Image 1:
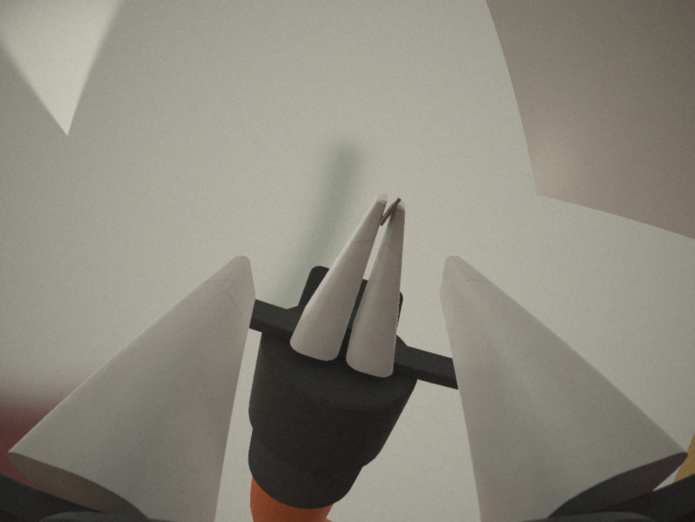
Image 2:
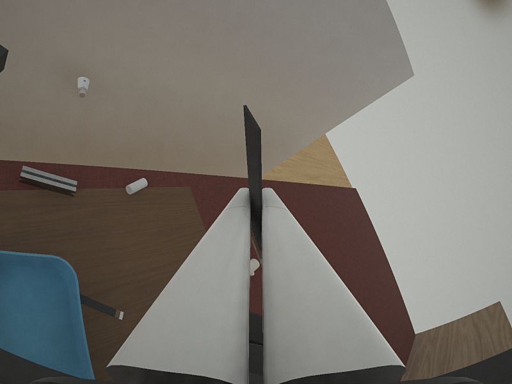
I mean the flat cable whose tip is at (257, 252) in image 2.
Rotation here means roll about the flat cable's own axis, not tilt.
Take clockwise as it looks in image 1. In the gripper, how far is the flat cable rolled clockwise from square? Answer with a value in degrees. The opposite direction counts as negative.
19
